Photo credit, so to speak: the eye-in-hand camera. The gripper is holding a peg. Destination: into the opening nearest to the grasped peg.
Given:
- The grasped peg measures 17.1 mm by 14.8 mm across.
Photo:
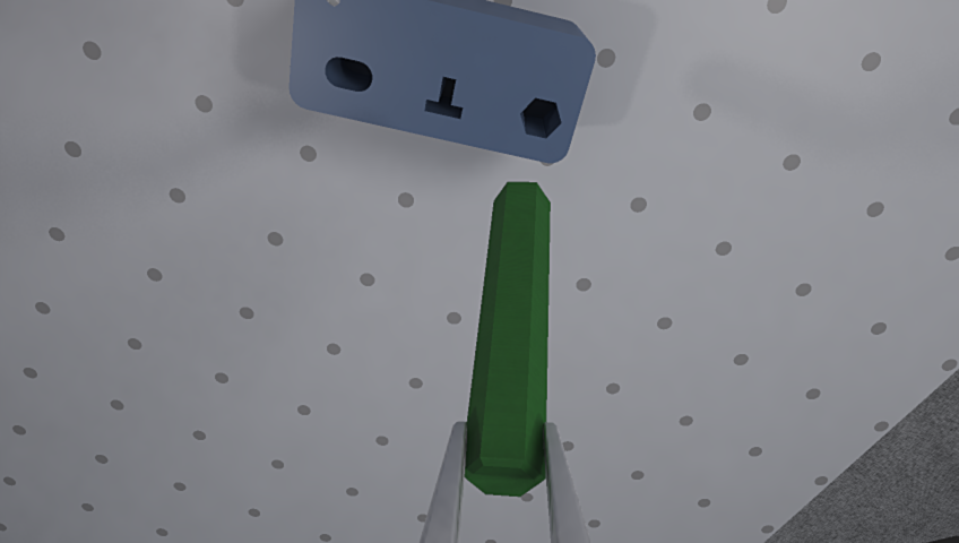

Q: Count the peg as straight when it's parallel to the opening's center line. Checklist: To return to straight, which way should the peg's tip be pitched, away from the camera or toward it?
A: The tip should be pitched 16° away from the camera.

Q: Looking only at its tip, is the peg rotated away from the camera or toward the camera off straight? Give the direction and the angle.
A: Toward the camera, 16°

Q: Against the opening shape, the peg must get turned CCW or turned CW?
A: CW

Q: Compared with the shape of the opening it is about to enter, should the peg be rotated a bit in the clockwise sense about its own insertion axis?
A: Yes

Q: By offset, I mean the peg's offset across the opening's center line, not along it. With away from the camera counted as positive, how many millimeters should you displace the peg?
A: -1.8 mm

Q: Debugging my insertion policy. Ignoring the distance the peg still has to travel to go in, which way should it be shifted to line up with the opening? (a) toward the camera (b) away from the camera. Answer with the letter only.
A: a

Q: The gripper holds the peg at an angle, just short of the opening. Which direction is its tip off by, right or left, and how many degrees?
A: Right, 6 degrees

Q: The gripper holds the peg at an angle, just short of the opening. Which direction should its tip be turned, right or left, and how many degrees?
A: Left, 6 degrees

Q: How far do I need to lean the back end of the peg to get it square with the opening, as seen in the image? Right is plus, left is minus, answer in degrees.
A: 6°

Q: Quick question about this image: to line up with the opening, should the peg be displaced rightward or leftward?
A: It should be displaced rightward.

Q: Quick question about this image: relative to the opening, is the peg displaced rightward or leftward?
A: It's displaced leftward.

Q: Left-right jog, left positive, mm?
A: -10.1 mm
